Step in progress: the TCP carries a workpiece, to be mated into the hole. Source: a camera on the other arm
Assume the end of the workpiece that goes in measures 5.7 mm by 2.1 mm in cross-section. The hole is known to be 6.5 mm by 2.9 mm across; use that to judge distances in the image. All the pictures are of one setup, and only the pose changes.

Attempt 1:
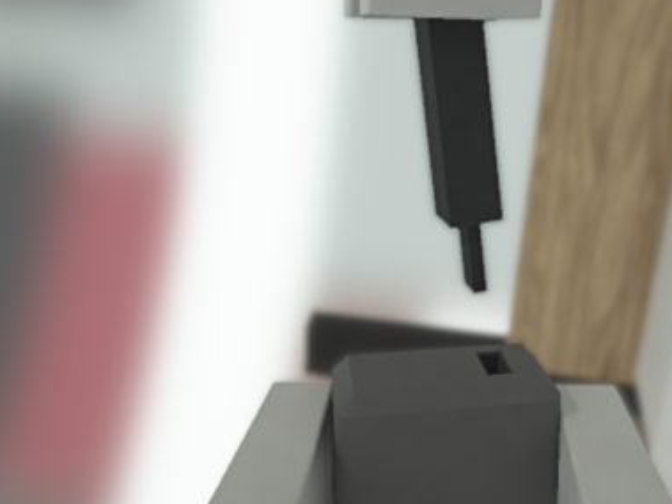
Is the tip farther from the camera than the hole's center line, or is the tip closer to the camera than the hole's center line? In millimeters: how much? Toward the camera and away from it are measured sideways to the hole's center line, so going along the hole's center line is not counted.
farther, 9.2 mm
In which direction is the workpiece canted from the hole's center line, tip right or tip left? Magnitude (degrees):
right, 6°
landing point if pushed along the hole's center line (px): [475, 334]
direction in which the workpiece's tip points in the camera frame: [0.11, 0.98, 0.16]
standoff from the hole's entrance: 7.1 mm

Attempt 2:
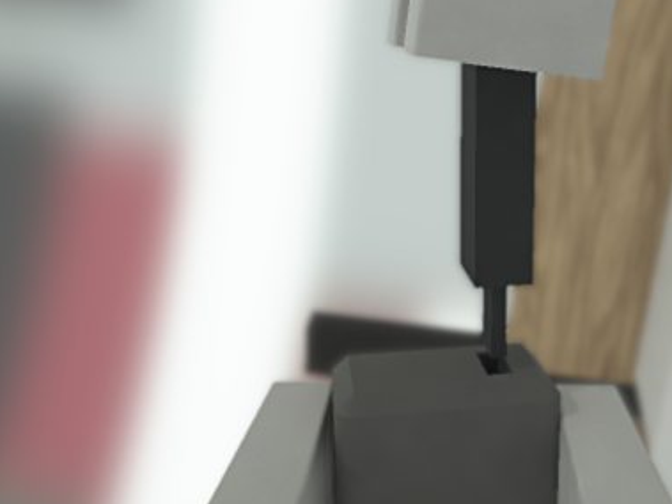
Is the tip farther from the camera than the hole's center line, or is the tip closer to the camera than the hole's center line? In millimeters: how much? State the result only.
0.0 mm
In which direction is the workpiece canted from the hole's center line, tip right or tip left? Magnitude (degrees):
0°
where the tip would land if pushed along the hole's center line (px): [493, 362]
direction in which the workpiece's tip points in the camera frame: [0.00, 0.98, 0.18]
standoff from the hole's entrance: 1.9 mm

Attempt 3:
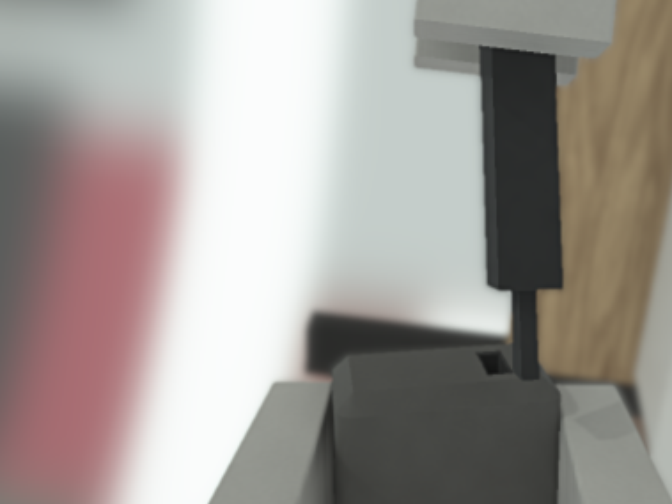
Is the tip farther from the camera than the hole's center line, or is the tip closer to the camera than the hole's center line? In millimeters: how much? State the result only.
closer, 11.6 mm
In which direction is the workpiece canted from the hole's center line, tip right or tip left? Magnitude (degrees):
right, 3°
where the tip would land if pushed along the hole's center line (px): [525, 405]
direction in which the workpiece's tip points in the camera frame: [0.02, 1.00, -0.09]
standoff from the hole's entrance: 3.7 mm

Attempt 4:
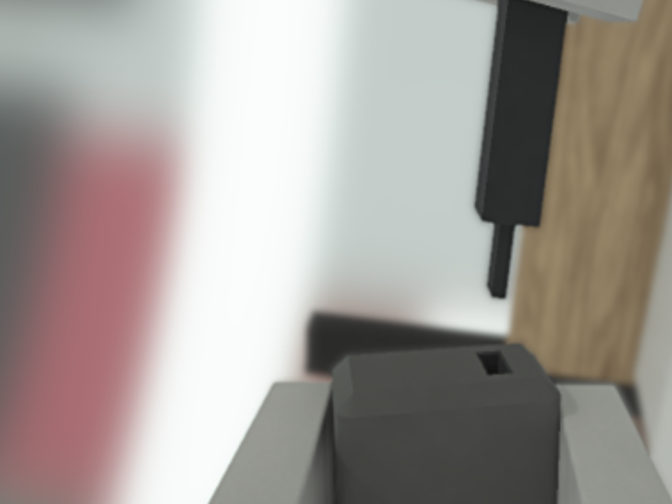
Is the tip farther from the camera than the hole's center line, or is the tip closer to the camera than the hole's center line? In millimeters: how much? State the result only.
farther, 1.7 mm
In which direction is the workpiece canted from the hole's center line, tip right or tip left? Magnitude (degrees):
left, 6°
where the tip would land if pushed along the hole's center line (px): [495, 357]
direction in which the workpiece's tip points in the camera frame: [-0.11, 0.99, 0.12]
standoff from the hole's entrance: 9.0 mm

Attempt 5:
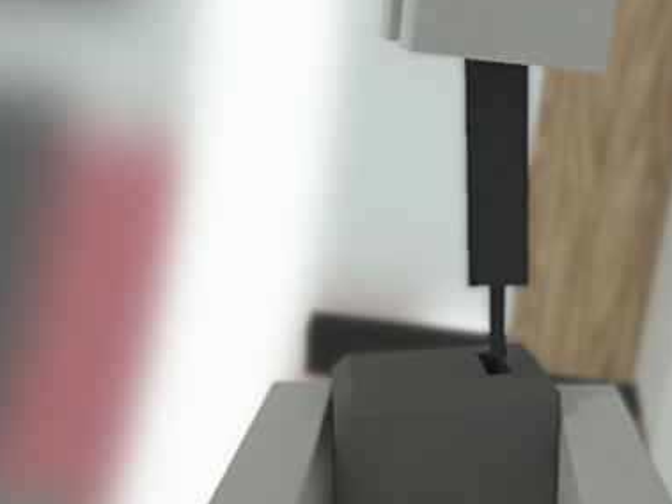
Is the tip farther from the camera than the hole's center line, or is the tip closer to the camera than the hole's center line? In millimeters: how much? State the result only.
closer, 2.4 mm
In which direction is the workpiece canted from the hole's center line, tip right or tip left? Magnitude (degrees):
right, 1°
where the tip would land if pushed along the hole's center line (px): [497, 370]
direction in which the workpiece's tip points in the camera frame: [0.02, 0.98, 0.19]
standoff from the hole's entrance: 3.0 mm

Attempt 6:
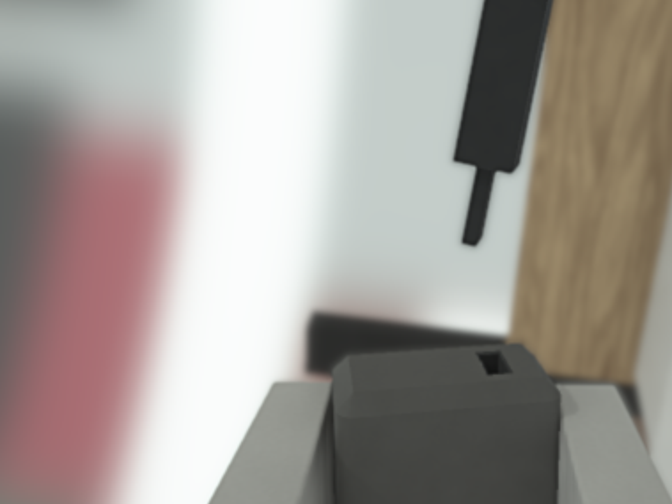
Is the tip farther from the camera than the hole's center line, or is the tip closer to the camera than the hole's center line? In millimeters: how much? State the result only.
closer, 0.6 mm
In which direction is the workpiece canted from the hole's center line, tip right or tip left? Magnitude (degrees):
left, 11°
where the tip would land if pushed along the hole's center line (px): [471, 364]
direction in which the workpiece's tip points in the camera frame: [-0.19, 0.97, 0.14]
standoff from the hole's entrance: 16.8 mm

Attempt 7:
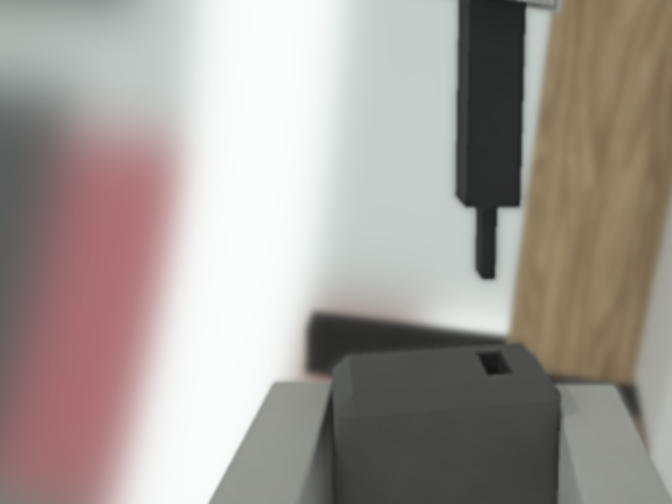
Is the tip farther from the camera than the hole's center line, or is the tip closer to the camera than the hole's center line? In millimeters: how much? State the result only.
farther, 7.2 mm
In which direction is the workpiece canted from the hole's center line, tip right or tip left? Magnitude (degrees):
left, 1°
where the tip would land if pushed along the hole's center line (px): [484, 340]
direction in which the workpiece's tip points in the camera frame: [-0.02, 0.99, 0.11]
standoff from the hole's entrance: 9.7 mm

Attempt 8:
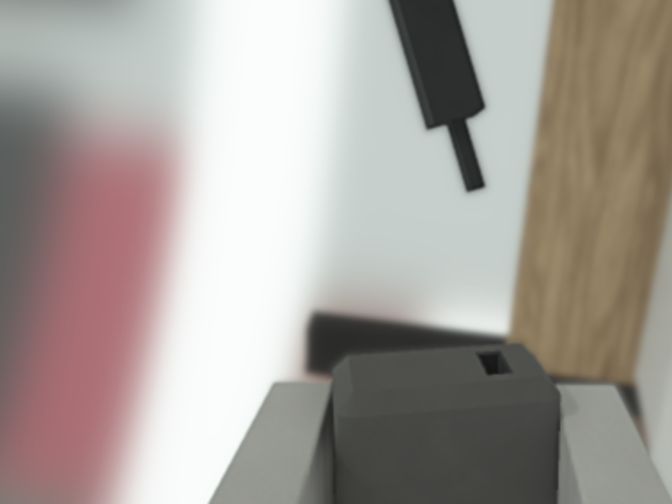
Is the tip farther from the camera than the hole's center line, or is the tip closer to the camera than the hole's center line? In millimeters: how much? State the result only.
farther, 9.7 mm
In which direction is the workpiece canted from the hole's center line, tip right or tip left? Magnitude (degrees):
right, 17°
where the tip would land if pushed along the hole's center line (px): [475, 333]
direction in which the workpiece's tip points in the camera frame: [0.28, 0.96, -0.06]
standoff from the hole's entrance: 21.1 mm
